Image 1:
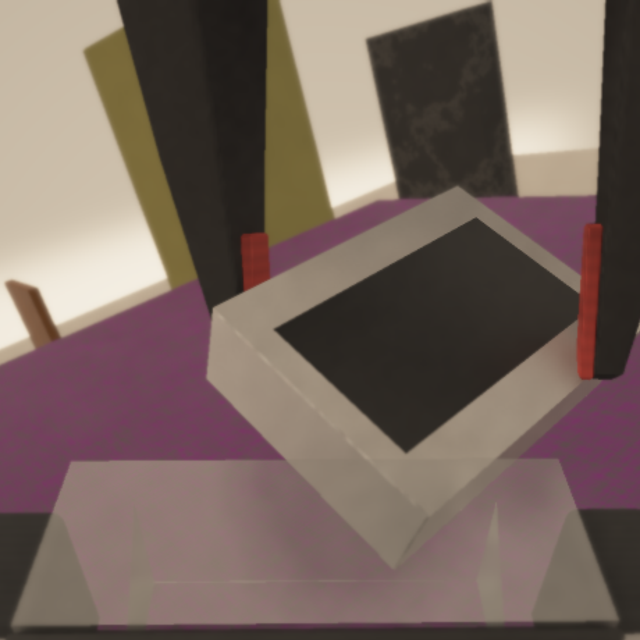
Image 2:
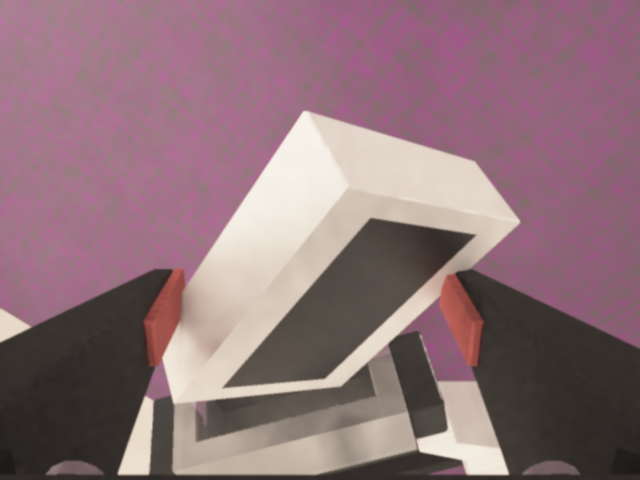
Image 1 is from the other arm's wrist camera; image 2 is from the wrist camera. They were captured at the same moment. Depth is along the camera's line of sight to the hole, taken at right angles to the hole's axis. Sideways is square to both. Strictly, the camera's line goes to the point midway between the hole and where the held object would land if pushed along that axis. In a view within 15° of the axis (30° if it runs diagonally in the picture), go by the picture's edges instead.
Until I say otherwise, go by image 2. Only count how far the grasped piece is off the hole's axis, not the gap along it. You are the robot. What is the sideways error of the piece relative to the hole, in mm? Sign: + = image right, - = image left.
-2.8 mm
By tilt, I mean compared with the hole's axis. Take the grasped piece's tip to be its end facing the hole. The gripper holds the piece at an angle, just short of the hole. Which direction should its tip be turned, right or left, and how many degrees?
Right, 42 degrees
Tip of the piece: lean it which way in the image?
Right
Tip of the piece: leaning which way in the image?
Left
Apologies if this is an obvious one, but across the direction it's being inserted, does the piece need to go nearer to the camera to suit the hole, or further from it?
further
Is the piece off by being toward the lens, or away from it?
Toward the lens, 1.5 mm.
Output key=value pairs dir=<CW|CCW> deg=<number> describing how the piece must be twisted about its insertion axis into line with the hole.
dir=CW deg=15
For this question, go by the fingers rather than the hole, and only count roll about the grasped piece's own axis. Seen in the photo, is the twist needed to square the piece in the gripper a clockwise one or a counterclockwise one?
It's a clockwise twist.
